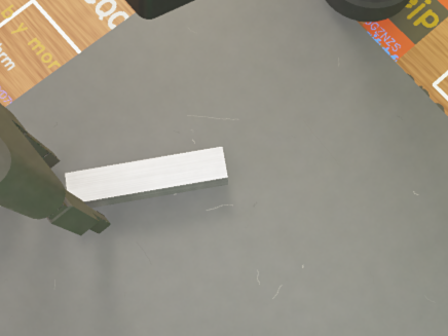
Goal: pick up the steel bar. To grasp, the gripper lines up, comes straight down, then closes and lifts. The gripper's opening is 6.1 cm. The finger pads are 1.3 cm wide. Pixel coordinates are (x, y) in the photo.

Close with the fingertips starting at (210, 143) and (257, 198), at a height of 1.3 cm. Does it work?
No
